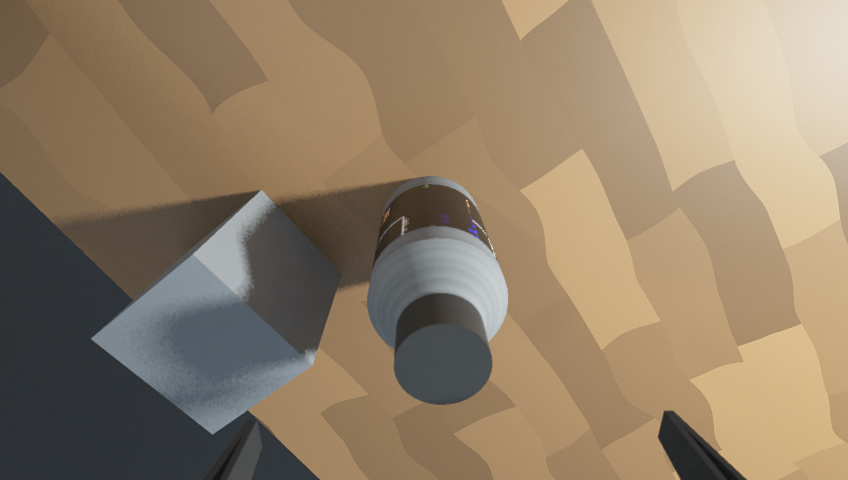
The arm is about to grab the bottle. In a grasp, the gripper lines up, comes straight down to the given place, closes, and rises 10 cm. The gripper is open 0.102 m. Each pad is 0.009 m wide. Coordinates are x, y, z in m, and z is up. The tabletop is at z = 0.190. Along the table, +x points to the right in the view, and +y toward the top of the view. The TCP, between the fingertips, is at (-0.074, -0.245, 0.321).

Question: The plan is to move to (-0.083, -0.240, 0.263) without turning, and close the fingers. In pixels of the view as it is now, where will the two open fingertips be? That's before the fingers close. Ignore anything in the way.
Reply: (281, 299) and (560, 293)

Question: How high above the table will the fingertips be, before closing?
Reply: 0.073 m

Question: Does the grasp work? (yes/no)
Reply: yes
